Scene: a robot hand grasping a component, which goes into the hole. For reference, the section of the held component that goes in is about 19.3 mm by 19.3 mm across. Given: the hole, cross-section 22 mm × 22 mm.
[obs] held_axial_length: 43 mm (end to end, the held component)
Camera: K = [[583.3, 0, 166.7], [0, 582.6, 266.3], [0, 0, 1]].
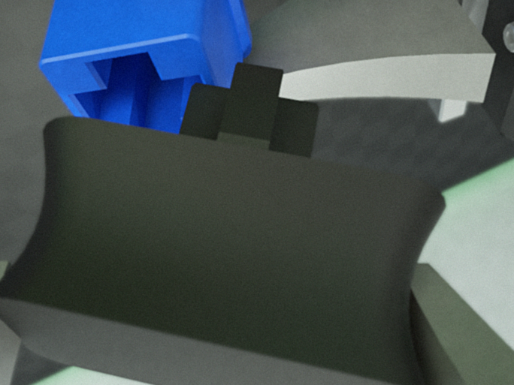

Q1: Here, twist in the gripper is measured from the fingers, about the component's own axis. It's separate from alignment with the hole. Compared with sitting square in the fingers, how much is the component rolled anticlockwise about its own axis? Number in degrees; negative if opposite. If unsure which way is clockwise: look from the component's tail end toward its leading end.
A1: +1

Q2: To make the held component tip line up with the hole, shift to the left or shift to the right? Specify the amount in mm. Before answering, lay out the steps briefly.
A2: Leading end at (253, 105), hole at (143, 106)
Gap along the axis ≈ 2.7 mm
Pushed straight in, it lands at (254, 91)
Its miss has a component of 108.1 px to the right
Scale that way ≈ 6.17 px/mm
Offset = 108.1 / 6.17 = 17.5 mm
So: 17.5 mm left

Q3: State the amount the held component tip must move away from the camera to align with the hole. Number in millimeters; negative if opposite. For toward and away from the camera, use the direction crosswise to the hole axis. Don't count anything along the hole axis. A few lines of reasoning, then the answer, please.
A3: Leading end at (253, 105), hole at (143, 106)
Gap along the axis ≈ 2.7 mm
Pushed straight in, it lands at (254, 91)
Its miss has a component of 25.7 px nearer to the camera
Scale that way ≈ 4.08 px/mm
Offset = 25.7 / 4.08 = 6.3 mm
So: +6.3

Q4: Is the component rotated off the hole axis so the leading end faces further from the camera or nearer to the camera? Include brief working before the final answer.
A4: Leading end at (253, 105)
30 mm back along its center line: (214, 283)
If it were straight, that would be at (243, 284)
The difference has a component of 3.9 px further from the camera
At about 2.83 px/mm, that's 3.9 / 2.83 = 1.4 mm
Its tail end leans asin(1.4 / 30) = 3° that way, so its leading end points nearer to the camera
So: nearer

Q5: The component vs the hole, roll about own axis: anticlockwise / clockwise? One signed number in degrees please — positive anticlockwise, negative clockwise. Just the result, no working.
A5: -17

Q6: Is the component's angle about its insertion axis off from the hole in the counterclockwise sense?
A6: No.

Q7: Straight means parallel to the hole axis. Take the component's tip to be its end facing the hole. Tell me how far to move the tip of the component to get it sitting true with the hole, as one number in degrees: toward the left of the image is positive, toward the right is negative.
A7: 7°

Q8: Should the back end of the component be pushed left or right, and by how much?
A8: Right, 7°

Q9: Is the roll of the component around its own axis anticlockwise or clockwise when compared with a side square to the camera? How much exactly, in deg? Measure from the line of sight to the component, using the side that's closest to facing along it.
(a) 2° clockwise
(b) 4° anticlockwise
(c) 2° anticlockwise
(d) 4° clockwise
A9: c
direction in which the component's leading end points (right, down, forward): [0.23, -0.91, 0.35]
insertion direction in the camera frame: [0.11, -0.91, 0.39]
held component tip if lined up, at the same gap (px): (141, 120)
